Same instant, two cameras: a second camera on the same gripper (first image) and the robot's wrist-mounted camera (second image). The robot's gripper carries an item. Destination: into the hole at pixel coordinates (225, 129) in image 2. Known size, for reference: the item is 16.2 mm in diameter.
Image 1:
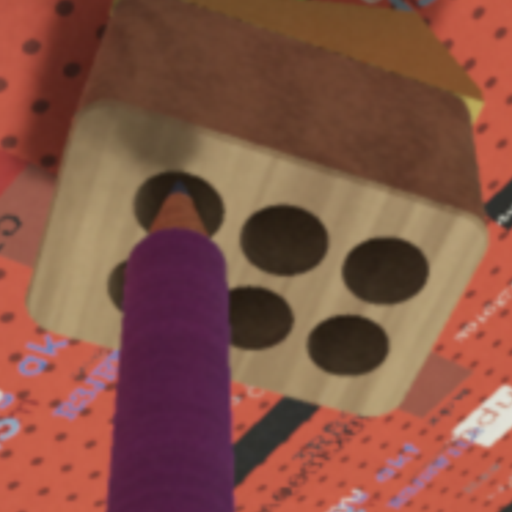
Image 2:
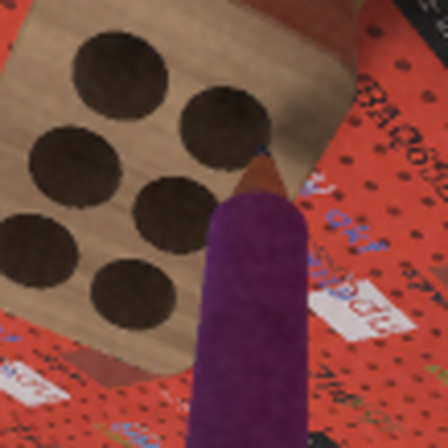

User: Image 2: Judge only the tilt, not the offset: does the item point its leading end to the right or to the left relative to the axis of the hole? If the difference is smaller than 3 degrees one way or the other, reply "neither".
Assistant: neither

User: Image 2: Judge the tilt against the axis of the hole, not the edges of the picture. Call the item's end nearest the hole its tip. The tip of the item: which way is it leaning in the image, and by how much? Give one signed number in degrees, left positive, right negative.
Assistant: 2°

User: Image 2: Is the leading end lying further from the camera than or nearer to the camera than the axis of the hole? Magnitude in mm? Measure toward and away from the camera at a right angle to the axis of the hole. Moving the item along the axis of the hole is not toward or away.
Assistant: further, 0.7 mm

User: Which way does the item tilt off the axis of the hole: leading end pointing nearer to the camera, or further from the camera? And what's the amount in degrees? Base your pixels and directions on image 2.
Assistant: nearer, 6 degrees

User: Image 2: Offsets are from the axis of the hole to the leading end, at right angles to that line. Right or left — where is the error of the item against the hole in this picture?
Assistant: Right

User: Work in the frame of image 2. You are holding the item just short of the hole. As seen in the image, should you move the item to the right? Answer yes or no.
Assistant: No
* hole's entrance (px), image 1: [179, 209]
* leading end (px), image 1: [179, 185]
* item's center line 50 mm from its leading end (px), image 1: [174, 362]
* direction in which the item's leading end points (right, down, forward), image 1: [-0.11, -0.59, 0.80]
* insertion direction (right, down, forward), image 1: [-0.01, -0.62, 0.78]
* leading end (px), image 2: [263, 146]
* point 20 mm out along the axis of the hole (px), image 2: [216, 180]
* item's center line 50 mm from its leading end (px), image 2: [253, 326]
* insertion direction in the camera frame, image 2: [-0.05, -0.54, 0.84]
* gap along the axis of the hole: 2.8 mm
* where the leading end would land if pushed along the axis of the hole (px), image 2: [264, 140]
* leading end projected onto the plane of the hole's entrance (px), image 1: [181, 177]
